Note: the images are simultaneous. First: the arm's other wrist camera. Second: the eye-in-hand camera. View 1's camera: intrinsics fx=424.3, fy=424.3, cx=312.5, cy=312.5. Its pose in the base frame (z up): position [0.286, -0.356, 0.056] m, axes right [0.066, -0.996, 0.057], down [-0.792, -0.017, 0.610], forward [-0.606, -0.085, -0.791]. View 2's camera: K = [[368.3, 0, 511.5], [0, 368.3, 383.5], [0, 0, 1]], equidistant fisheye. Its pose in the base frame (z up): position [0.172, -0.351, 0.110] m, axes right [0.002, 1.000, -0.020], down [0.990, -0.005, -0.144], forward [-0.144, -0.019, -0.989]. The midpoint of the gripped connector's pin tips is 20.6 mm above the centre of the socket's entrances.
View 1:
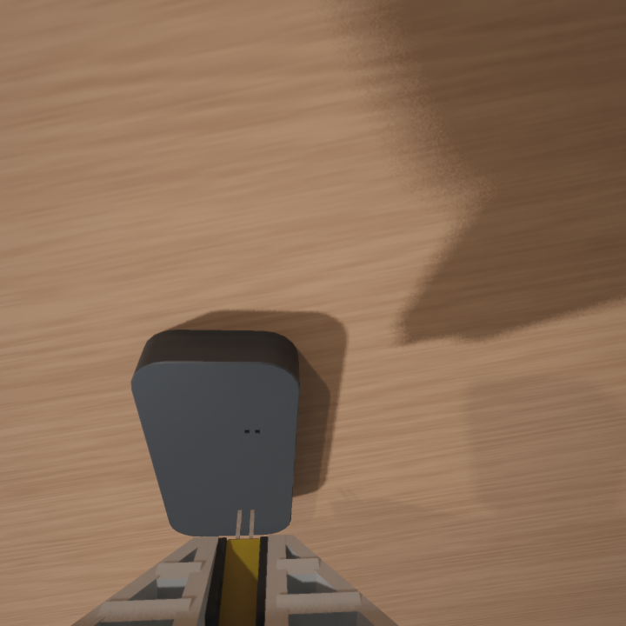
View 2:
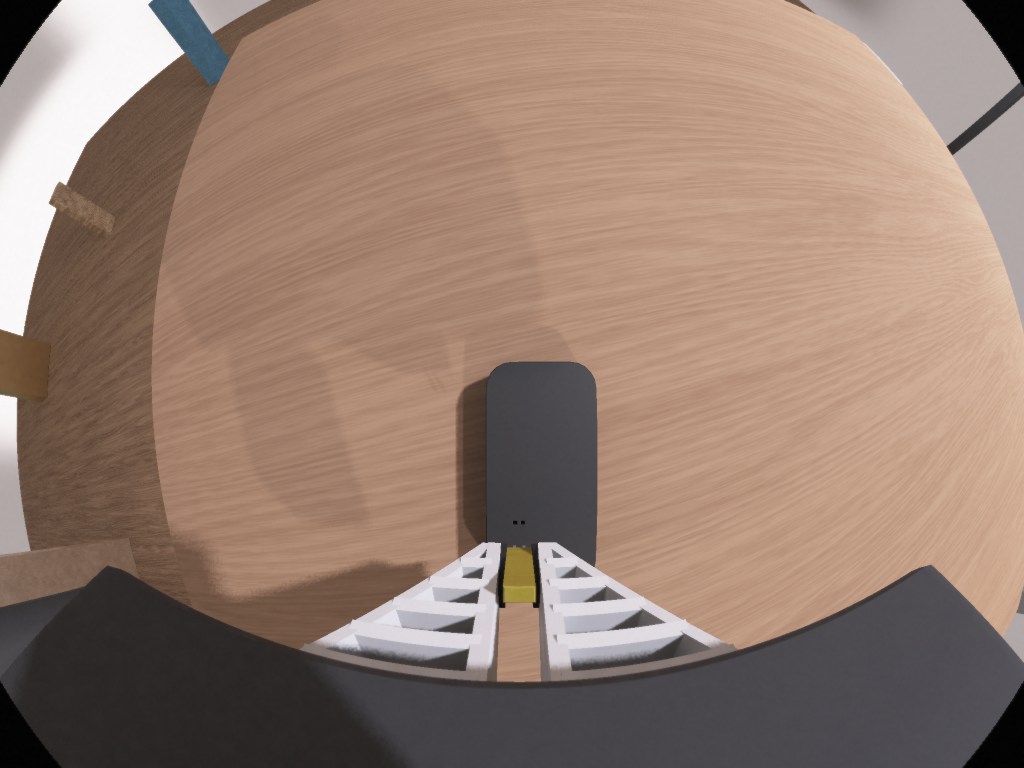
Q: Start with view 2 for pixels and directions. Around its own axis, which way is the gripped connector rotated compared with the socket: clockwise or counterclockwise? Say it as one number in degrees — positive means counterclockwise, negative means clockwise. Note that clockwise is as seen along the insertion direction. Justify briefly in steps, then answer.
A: Across its tip, its midline runs from [513, 546] to [525, 546]
Matched to the socket, that would run from [513, 546] to [525, 546]
So it's rolled about 0°
=> 0
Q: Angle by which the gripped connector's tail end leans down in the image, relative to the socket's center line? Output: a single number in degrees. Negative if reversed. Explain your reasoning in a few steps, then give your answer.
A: Tip at [519, 546]
30 mm back along its center line: [519, 590]
If it were straight, that would be at [519, 590]
The difference has a component of 0.0 px down in the image
At about 4.51 px/mm, that's 0.0 / 4.51 = 0.0 mm
Its tail end leans asin(0.0 / 30) = 0° that way
=> 0
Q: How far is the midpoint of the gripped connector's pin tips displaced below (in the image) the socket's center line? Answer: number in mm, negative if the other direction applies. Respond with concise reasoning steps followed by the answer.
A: Tip at [519, 546], socket at [518, 522]
Gap along the axis ≈ 20.6 mm
Pushed straight in, it lands at [519, 528]
Its miss has a component of 5.9 px down in the image
Scale that way ≈ 2.92 px/mm
Offset = 5.9 / 2.92 = 2.0 mm
=> 2.0
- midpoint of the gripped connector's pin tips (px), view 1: [246, 510]
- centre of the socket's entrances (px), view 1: [252, 431]
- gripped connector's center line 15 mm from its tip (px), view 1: [240, 596]
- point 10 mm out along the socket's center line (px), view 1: [250, 469]
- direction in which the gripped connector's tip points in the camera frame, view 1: [-0.06, -0.61, 0.79]
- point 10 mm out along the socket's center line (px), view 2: [518, 530]
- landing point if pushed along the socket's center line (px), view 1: [252, 426]
